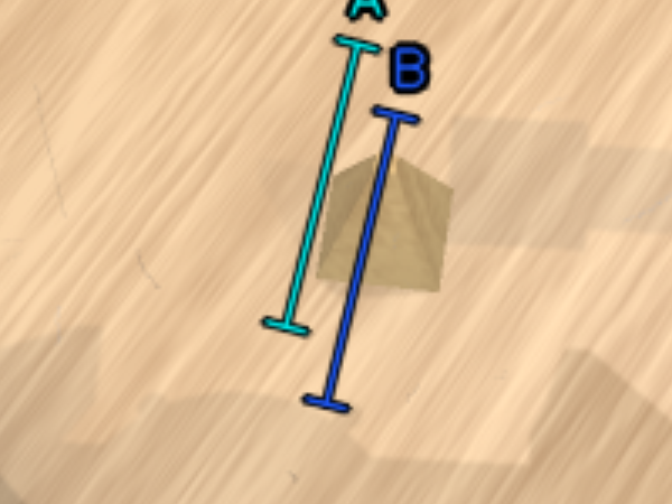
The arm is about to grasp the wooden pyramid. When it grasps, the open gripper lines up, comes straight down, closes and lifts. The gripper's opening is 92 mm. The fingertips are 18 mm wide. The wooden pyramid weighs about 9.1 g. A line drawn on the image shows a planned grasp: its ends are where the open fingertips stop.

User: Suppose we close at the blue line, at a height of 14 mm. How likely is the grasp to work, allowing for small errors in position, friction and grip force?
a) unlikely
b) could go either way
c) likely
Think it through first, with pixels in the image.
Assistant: Open fingertips: (326, 403) and (395, 115)
Way in: clear.
The fingers overlap it by 20 mm from their tips.
Width at the pads: 21 mm
Once gripped, the pads press on it about 20° from head-on.
Weight: about 9.1 g
Center of mass: (385, 213), 3 mm horizontally from the middle of where it's gripped
The pads can hold that.
Answer: c
